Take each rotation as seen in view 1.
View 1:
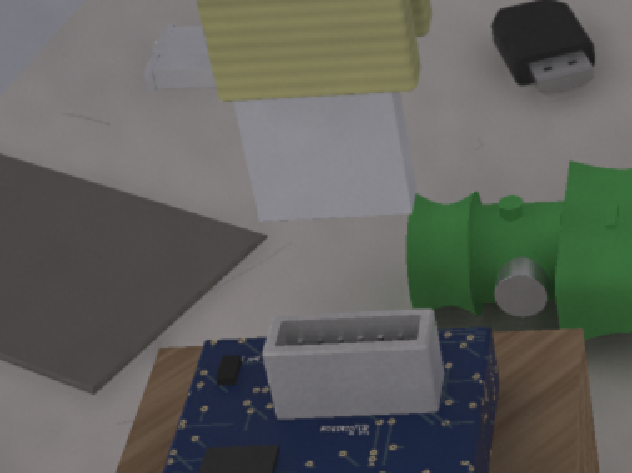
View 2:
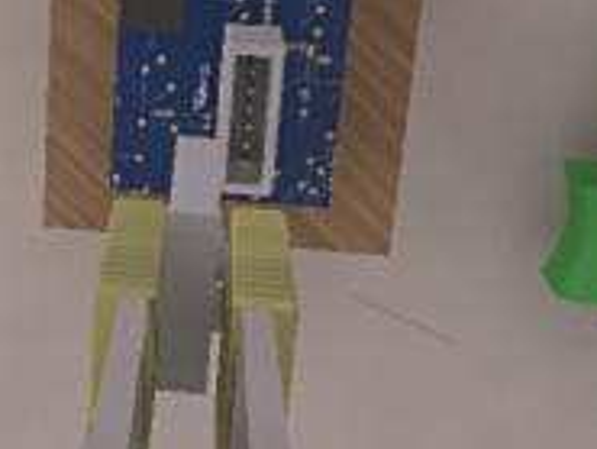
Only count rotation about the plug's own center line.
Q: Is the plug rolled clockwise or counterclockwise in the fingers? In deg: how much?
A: 0 deg
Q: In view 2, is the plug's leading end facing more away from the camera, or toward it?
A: away
